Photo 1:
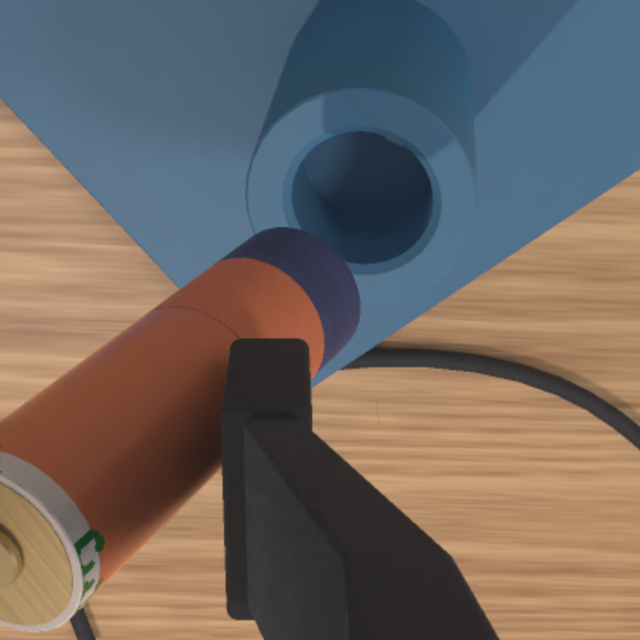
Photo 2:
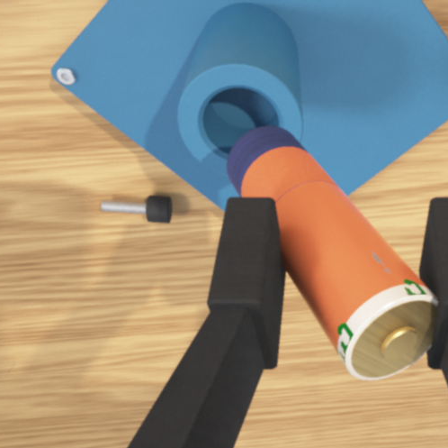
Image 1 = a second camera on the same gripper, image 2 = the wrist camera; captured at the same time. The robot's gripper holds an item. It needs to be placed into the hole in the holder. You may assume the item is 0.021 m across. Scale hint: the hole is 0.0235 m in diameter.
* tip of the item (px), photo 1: (296, 293)
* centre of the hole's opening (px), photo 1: (362, 202)
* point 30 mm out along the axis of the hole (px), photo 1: (350, 281)
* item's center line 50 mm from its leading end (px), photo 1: (103, 458)
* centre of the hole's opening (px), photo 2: (241, 126)
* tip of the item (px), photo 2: (264, 161)
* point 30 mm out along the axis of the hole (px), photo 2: (235, 177)
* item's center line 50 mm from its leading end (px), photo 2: (348, 274)
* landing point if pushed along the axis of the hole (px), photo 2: (266, 115)
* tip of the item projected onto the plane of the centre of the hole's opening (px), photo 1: (313, 218)

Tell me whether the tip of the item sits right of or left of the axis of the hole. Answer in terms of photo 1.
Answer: left

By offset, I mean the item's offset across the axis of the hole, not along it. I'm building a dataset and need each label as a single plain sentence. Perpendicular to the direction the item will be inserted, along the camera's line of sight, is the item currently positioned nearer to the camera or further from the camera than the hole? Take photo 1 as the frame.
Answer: It is positioned further from the camera.

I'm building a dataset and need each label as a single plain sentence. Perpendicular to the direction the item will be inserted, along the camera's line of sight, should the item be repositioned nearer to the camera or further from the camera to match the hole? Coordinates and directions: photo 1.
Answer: It should be repositioned nearer to the camera.

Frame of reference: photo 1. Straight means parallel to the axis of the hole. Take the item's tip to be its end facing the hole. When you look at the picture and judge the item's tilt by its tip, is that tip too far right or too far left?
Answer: The tip is too far right.

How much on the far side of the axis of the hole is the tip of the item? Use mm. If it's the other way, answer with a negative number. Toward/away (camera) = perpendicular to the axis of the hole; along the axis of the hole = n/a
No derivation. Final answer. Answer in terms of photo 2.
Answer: -4.7

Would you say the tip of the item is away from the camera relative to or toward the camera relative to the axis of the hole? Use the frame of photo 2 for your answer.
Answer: toward
